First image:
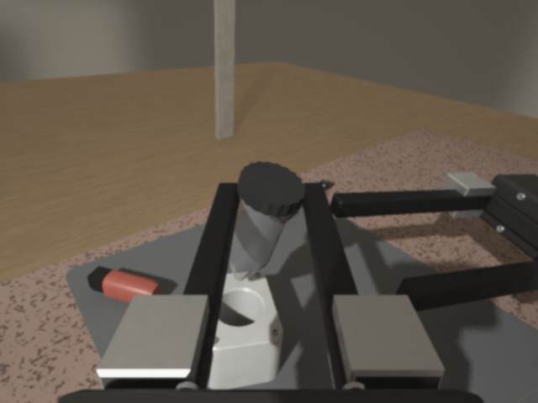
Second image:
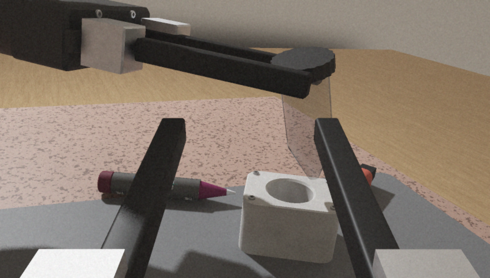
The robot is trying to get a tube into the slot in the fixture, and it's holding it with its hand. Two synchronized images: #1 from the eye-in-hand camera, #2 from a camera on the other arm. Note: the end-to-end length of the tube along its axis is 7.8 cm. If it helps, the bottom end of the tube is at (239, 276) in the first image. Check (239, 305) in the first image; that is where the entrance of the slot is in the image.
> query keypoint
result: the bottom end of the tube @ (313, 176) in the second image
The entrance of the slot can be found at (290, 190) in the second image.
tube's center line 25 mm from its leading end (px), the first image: (248, 251)
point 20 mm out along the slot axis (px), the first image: (239, 281)
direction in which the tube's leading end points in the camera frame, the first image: [-0.27, 0.74, 0.62]
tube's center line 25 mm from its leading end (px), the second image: (310, 142)
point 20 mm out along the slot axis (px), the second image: (294, 161)
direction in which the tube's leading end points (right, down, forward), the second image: [0.15, 0.86, 0.49]
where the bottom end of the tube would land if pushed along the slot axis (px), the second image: (310, 193)
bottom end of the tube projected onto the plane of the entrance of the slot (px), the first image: (238, 291)

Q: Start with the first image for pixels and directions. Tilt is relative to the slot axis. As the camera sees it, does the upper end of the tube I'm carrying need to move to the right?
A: No

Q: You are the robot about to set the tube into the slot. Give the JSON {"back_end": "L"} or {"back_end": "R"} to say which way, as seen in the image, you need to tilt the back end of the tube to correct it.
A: {"back_end": "L"}

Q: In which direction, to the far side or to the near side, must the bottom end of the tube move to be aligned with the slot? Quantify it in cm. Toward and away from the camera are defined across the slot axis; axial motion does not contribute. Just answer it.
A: 1.3 cm to the near side

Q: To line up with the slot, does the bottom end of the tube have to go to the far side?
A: no

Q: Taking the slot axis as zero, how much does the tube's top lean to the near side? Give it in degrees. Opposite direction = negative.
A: 11

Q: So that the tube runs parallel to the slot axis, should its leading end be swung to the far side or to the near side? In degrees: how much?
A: 11° to the near side

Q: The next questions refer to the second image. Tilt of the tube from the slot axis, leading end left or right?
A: right

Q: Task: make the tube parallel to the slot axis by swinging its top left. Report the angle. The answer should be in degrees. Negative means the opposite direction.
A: -12

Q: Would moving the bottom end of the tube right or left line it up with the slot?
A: left
